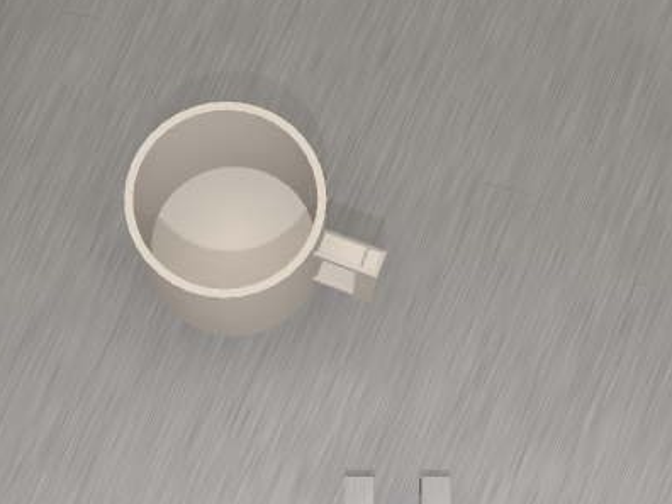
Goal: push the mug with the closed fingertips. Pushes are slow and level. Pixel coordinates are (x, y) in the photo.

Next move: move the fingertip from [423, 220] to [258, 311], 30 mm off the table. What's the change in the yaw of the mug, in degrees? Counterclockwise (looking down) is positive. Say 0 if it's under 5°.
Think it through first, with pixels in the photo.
In the photo, it goes mostly left.
The center of mass is at [243, 233].
The push's line passes below the center of mass.
Pushing left, below the center of mass, turns it clockwise.
Answer: -46
